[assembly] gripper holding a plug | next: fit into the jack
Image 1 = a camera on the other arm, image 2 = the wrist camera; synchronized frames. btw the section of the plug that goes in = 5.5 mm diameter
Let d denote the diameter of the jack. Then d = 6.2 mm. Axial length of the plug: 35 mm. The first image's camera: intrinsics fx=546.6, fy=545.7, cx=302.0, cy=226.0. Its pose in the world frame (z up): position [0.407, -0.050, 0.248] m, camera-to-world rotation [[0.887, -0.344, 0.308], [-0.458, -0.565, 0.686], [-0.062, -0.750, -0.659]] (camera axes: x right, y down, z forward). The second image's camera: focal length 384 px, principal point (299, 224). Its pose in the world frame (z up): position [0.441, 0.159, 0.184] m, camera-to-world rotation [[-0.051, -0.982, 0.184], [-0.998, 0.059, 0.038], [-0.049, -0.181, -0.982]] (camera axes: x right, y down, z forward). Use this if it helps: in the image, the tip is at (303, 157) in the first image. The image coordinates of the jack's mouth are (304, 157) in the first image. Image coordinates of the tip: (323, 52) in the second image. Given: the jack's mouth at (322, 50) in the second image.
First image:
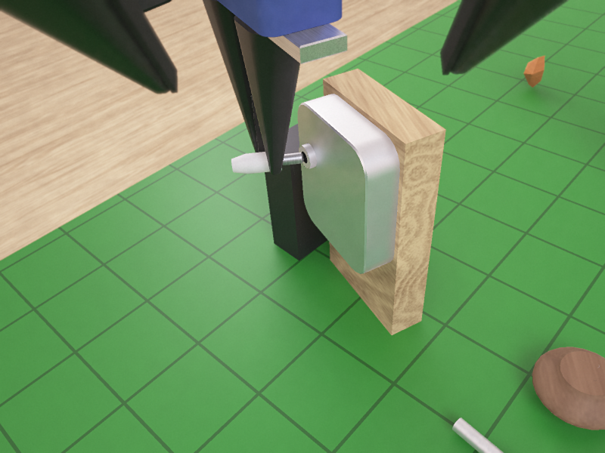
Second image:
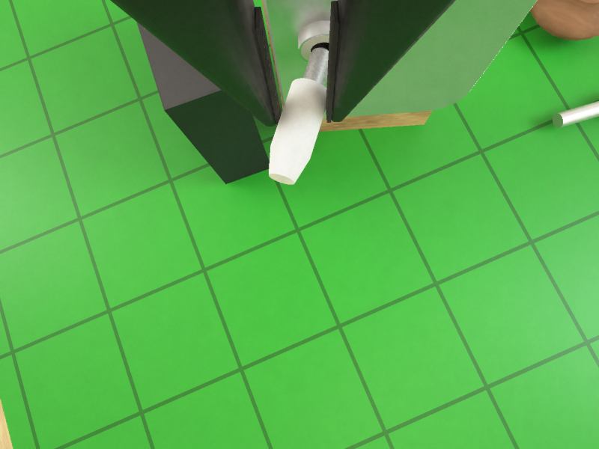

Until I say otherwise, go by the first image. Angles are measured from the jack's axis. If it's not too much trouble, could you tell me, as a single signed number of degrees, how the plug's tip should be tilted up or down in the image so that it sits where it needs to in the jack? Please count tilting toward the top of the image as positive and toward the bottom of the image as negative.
+12.4°
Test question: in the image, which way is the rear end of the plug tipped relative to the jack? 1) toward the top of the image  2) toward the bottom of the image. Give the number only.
1
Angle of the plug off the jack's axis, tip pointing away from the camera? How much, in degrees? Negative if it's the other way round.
-15.8
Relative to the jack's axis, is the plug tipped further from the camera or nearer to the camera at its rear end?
further
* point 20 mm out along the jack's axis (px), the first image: (267, 169)
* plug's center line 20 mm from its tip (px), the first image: (262, 162)
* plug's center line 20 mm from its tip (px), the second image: (300, 122)
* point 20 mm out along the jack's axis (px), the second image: (327, 123)
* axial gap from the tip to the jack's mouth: 0.8 mm
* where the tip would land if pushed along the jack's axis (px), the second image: (322, 49)
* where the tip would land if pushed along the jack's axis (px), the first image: (304, 157)
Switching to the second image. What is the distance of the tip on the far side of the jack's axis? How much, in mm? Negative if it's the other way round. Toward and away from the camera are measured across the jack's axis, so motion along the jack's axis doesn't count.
-0.2
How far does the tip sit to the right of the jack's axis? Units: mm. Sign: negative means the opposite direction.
0.0
